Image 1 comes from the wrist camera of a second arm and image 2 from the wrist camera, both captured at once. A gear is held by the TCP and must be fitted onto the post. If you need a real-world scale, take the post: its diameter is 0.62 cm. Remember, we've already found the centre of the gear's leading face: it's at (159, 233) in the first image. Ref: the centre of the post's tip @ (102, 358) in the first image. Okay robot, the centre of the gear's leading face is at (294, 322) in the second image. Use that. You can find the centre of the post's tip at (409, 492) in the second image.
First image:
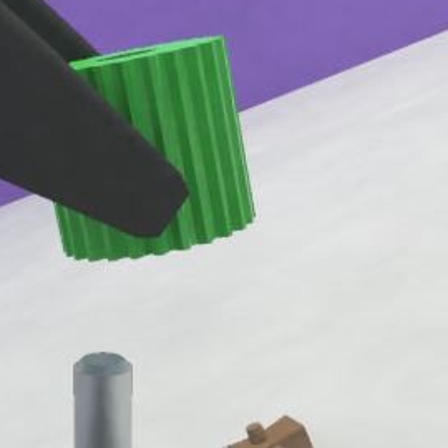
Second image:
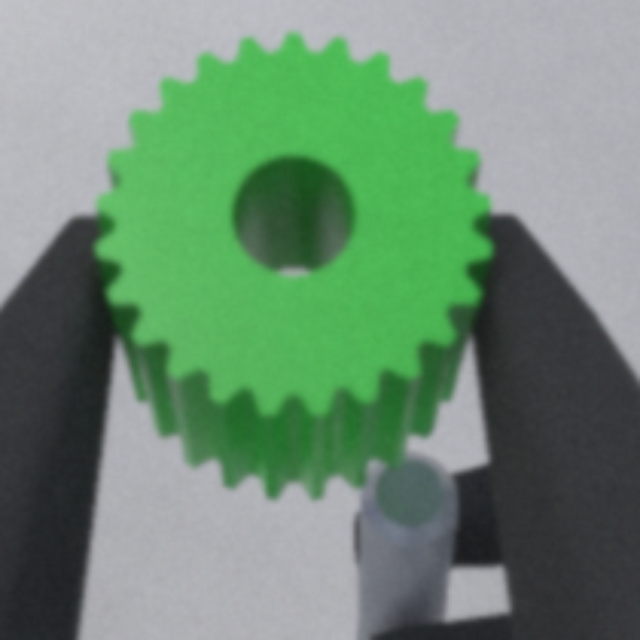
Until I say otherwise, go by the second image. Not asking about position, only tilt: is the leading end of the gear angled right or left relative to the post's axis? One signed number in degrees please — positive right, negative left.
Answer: -1.1
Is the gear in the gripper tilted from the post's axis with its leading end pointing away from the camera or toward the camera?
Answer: away
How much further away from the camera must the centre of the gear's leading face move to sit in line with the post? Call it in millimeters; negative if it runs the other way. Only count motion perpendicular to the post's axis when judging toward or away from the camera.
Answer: -5.2
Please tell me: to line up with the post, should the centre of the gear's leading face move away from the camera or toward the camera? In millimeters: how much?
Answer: toward, 5.2 mm
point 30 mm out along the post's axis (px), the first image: (102, 68)
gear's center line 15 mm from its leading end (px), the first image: (133, 96)
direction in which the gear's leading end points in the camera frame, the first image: [0.19, 0.96, 0.21]
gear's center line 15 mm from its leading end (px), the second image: (293, 240)
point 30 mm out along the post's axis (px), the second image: (424, 251)
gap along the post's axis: 12.0 mm
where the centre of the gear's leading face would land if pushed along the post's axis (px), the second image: (296, 411)
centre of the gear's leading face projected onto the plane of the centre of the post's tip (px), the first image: (157, 339)
